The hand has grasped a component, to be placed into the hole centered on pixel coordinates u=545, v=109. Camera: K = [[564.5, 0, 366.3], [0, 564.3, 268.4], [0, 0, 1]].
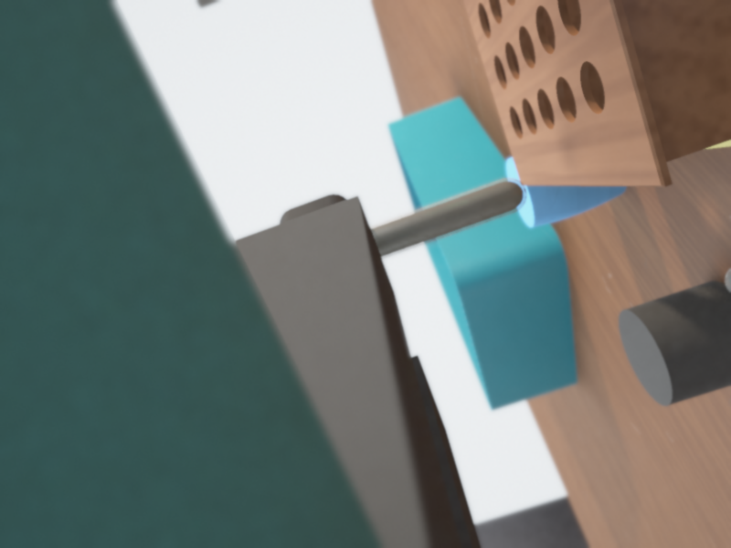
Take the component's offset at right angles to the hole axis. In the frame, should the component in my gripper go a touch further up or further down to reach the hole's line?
up

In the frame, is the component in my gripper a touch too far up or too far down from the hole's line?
down

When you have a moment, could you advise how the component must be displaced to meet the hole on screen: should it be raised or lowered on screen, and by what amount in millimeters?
Raised, 17 mm

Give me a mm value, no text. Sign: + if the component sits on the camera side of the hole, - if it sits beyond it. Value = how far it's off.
-2

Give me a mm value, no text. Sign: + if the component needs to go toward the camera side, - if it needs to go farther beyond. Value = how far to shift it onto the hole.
2

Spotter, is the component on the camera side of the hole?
No
